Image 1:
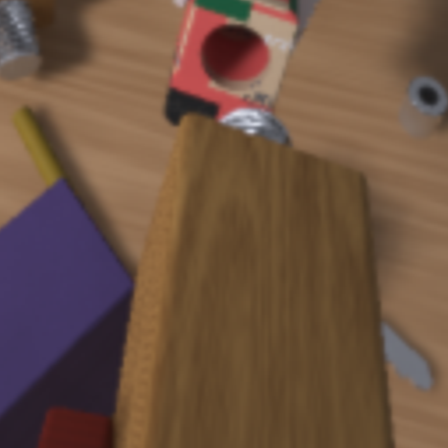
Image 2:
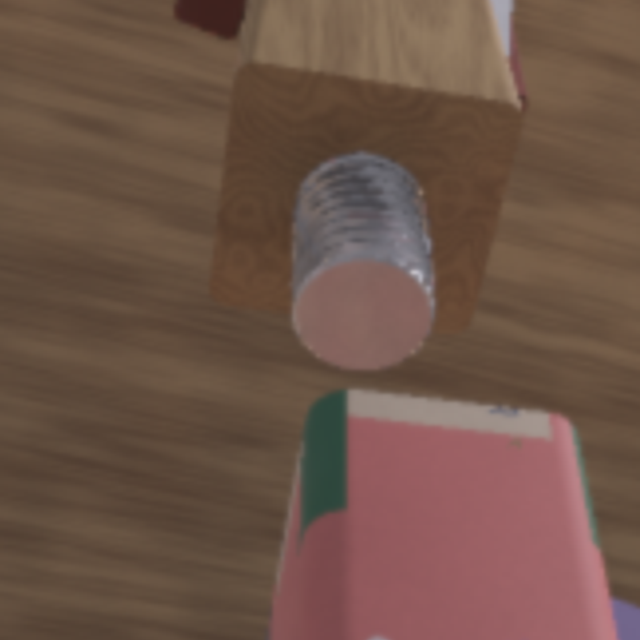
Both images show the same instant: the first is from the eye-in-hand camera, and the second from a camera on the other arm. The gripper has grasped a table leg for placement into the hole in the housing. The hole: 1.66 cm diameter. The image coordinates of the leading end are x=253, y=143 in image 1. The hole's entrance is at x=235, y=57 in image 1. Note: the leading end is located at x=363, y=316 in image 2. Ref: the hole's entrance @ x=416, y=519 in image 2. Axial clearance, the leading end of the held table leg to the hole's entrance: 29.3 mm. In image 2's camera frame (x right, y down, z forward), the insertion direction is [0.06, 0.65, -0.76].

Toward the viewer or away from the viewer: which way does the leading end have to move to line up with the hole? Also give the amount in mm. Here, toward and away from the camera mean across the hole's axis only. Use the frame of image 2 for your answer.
Away, 2.2 mm
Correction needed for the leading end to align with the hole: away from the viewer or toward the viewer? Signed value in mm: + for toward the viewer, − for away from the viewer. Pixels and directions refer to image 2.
-2.2
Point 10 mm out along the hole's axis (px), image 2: x=411, y=449
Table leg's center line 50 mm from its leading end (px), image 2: x=358, y=95
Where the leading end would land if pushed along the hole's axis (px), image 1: x=256, y=59
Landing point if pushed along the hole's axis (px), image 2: x=368, y=504
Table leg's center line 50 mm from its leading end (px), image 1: x=245, y=379
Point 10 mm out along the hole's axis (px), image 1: x=233, y=83
